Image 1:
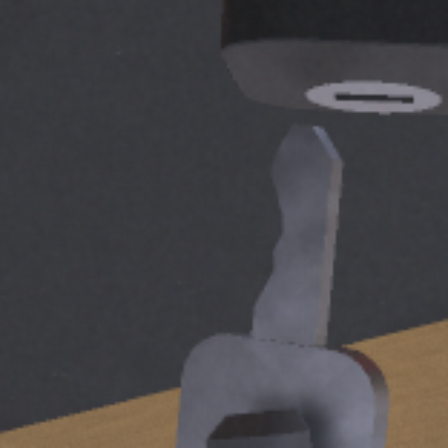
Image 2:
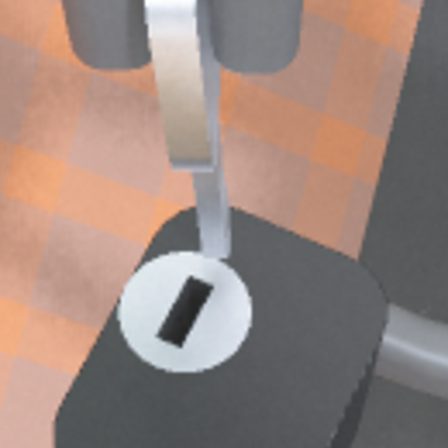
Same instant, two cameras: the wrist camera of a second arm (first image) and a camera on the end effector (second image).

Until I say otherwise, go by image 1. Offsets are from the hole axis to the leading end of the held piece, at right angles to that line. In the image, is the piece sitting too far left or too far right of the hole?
Left
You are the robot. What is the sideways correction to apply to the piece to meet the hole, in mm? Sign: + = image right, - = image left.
+6.1 mm
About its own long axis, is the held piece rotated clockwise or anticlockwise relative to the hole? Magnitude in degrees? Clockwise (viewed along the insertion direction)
anticlockwise, 24 degrees
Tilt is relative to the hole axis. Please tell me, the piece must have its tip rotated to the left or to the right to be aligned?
To the left.
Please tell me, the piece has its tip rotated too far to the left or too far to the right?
Too far to the right.
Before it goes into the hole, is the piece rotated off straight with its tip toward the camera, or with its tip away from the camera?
It's rotated with its tip toward the camera.
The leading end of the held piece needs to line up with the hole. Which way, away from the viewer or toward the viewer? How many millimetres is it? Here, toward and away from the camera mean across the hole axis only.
away, 0.5 mm
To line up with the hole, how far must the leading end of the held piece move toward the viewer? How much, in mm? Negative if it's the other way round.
-0.5
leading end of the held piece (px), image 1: (308, 125)
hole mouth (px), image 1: (374, 97)
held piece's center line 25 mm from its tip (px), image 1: (283, 390)
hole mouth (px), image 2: (185, 311)
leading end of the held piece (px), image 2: (218, 247)
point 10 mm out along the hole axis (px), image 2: (181, 259)
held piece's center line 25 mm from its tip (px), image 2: (194, 48)
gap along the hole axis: 3.0 mm
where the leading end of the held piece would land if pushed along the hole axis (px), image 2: (218, 263)
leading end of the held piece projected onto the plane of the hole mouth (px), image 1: (308, 93)
